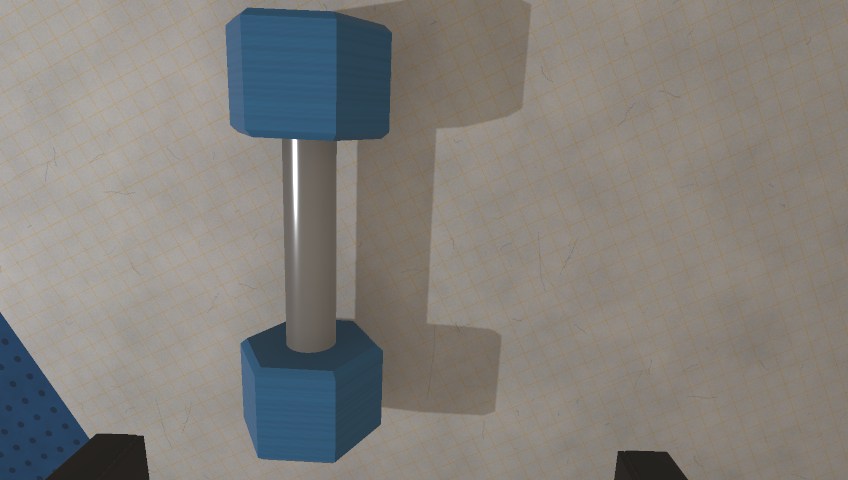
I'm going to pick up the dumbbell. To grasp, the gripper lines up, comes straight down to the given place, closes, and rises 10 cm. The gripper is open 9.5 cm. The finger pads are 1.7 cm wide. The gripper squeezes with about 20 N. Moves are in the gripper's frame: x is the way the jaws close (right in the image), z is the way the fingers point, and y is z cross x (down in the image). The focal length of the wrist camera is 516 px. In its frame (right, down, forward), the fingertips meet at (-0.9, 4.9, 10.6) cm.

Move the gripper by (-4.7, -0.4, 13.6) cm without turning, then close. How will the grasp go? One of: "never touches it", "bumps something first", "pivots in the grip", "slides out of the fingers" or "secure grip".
slides out of the fingers
